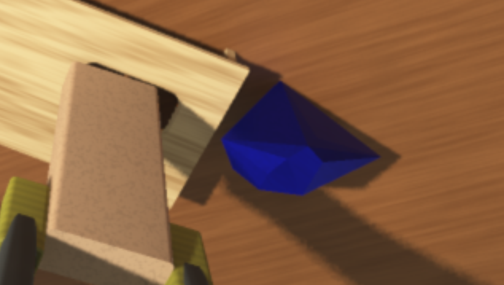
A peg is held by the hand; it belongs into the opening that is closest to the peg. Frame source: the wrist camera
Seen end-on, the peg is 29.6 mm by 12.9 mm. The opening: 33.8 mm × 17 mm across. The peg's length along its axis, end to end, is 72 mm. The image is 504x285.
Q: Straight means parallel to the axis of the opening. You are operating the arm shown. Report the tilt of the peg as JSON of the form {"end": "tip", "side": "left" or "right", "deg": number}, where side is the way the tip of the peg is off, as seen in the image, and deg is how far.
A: {"end": "tip", "side": "left", "deg": 5}
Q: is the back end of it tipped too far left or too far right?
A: right
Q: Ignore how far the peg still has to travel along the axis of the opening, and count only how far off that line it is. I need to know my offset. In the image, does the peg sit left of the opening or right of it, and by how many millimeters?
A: Left of it, 6.0 mm
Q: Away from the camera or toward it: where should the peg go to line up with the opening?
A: Away from it
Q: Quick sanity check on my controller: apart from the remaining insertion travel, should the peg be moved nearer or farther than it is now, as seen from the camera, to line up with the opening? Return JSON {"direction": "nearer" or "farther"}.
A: {"direction": "farther"}
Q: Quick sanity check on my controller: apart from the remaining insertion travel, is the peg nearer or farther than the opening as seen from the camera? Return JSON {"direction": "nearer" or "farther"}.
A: {"direction": "nearer"}
